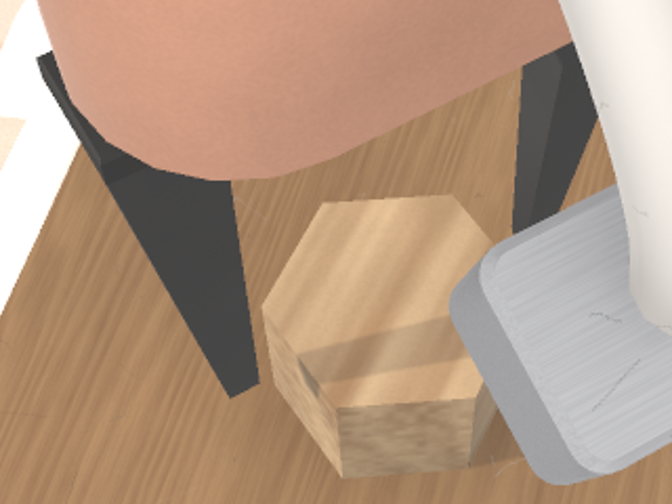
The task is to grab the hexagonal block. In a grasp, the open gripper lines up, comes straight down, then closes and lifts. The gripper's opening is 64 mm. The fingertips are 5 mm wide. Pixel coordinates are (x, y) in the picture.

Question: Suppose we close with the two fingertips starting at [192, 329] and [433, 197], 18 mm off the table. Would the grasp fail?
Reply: Yes
